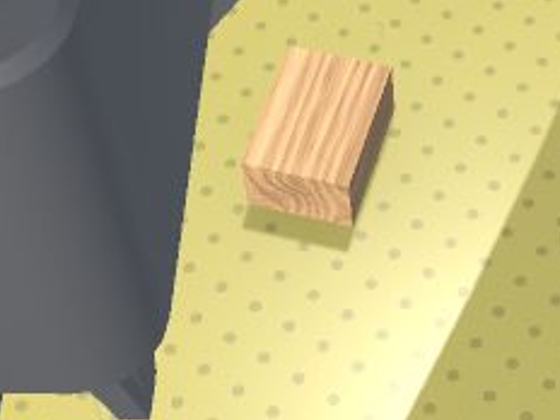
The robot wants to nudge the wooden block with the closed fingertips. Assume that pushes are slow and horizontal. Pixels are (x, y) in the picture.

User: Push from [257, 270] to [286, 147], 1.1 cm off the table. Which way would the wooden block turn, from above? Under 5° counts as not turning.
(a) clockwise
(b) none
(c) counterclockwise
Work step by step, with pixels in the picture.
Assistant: In the picture, it goes mostly up.
The center of mass is at [320, 135]. Projected to the push's height, it's at [319, 127].
The push's line passes left of the center of mass.
Pushing up, left of the center of mass, turns it clockwise.
Answer: a
